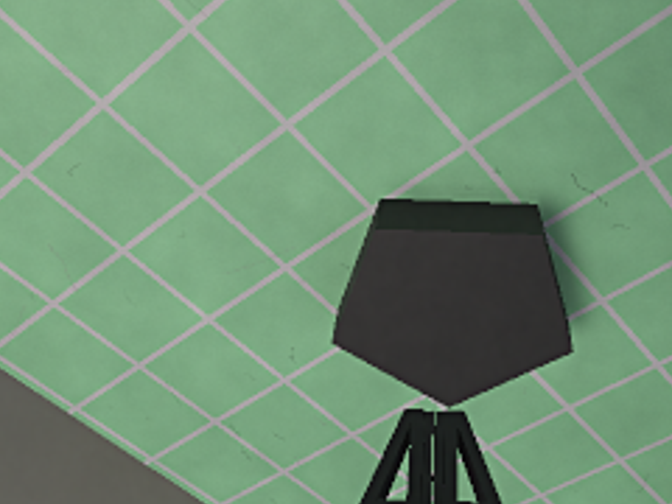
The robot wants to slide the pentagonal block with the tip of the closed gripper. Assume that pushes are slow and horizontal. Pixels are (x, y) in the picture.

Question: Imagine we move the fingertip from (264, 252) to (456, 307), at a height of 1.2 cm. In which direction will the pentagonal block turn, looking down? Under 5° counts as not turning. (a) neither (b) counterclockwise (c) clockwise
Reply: a
